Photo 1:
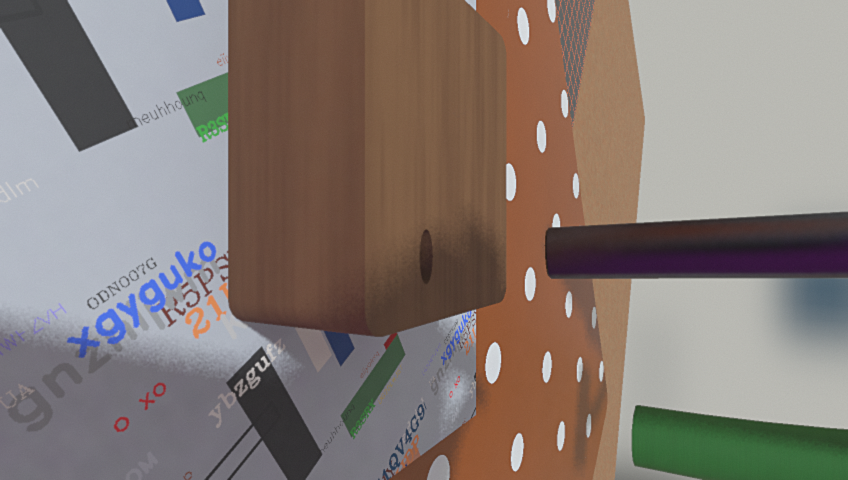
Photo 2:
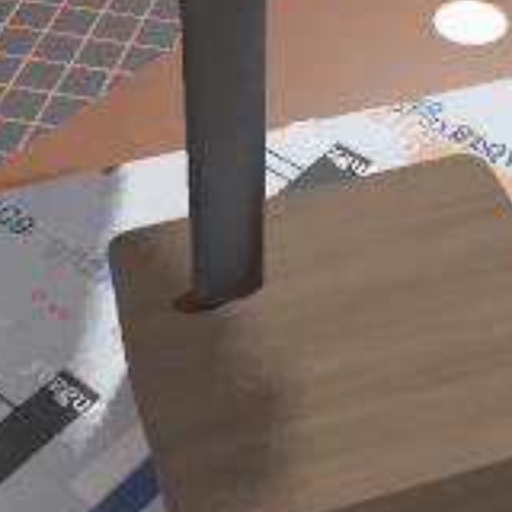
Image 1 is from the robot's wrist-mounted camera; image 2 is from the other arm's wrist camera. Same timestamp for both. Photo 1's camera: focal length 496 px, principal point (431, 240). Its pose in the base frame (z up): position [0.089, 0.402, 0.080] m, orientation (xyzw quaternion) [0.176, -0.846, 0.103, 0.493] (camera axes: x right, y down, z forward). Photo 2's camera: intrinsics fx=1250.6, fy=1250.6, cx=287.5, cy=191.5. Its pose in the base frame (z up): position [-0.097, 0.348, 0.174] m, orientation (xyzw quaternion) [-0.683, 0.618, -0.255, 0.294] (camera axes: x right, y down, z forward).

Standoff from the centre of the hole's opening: 17.0 mm
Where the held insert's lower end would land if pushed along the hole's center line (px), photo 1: (462, 252)
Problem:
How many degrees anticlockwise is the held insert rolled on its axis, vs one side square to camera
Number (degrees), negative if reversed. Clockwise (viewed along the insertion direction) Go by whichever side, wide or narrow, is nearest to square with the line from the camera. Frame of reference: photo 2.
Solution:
15
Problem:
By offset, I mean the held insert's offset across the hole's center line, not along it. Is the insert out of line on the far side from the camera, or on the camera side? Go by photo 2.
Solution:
On the camera side, 13.8 mm.
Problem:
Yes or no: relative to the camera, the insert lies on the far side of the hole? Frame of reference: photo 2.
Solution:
No
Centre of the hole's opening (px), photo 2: (204, 299)
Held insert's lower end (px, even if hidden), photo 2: (228, 291)
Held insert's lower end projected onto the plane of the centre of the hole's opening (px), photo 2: (234, 373)
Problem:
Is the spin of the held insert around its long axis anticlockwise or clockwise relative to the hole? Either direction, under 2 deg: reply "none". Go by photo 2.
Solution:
none
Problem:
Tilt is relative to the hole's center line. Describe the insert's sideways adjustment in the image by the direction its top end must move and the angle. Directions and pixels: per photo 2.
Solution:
Left, 2°
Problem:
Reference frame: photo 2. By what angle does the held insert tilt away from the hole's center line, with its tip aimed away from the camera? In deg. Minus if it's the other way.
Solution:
0
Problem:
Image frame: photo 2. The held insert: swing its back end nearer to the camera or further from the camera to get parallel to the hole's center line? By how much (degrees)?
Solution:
0 deg
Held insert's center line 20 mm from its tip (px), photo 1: (670, 249)
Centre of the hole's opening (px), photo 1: (426, 256)
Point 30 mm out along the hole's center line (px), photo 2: (189, 145)
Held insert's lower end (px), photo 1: (547, 253)
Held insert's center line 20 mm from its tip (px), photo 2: (226, 176)
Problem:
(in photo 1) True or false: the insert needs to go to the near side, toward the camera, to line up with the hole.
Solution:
True
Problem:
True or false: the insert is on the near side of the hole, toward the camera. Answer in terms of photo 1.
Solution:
False
